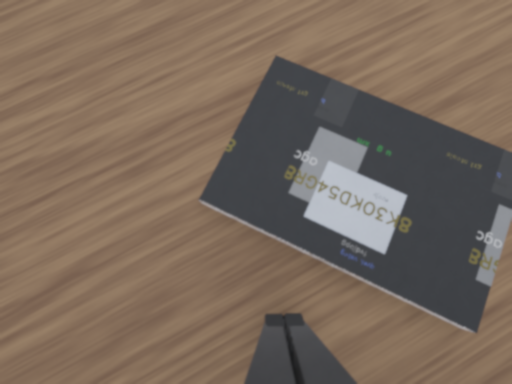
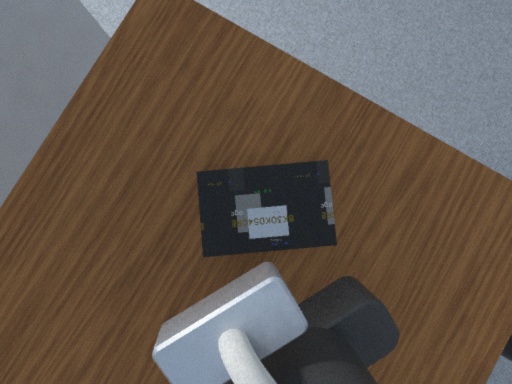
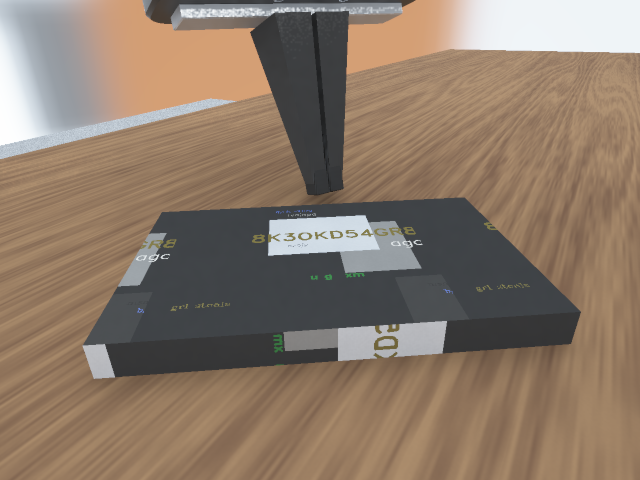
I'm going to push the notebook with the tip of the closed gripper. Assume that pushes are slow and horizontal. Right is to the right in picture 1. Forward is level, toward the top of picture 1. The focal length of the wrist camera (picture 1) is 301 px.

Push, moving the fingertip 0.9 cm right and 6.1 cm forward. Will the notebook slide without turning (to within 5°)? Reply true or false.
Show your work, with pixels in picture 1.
The push goes from [283, 324] to [299, 194].
In picture 1, it goes mostly up.
The center of mass is at [361, 182].
The push's line passes left of the center of mass.
Pushing up, left of the center of mass, turns it clockwise.
Answer: false
